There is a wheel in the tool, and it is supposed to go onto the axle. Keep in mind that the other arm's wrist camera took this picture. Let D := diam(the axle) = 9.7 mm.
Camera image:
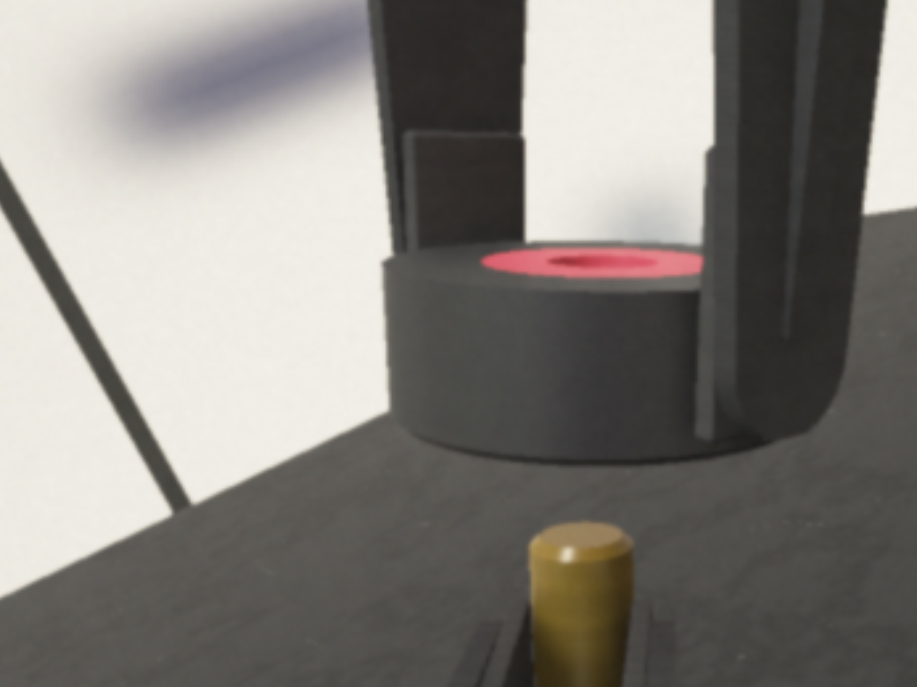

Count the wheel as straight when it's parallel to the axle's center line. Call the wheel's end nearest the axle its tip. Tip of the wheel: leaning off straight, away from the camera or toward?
Away
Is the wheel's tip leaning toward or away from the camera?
It's leaning away from the camera.
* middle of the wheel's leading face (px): [602, 410]
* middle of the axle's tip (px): [581, 534]
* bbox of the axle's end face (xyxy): [539, 522, 622, 548]
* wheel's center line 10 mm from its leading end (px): [602, 302]
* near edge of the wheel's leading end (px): [606, 469]
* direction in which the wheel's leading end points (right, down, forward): [-0.02, 0.96, 0.27]
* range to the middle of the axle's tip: 10.9 cm
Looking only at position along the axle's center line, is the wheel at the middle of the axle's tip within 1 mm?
no
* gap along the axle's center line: 11.7 mm
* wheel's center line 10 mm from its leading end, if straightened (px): [600, 301]
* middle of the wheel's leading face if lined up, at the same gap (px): [578, 412]
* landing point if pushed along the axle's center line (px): [605, 531]
